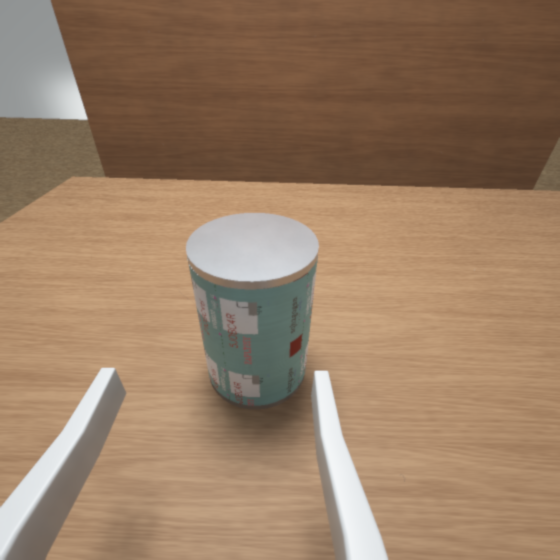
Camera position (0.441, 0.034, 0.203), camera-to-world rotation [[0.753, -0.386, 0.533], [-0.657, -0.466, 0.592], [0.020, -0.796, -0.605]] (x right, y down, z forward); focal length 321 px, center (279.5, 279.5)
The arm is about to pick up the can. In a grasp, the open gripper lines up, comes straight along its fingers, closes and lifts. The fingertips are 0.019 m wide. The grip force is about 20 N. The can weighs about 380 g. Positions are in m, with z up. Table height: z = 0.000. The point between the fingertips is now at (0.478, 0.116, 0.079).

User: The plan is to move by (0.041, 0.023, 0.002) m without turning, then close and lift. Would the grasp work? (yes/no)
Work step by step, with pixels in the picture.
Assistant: Open fingertips: (180, 310) and (334, 313)
Their height above the table: 0.082 m
Way in: clear.
The fingers overlap it by 0.009 m from their tips.
They meet a corner or a slope.
That's too steep for friction to hold.
Answer: no

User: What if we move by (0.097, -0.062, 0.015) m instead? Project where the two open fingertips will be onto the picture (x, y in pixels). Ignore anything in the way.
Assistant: (375, 333) and (557, 335)

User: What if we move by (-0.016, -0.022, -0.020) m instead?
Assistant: (114, 466) and (318, 468)

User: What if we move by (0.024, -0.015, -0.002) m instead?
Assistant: (186, 376) and (371, 378)

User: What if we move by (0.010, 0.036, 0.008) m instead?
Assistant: (112, 314) and (278, 317)
